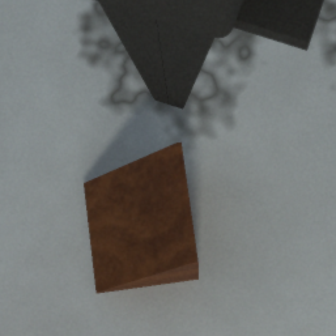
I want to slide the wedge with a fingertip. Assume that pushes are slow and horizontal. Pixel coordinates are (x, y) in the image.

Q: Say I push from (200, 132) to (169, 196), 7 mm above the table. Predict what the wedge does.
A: It slides along with almost no turn.
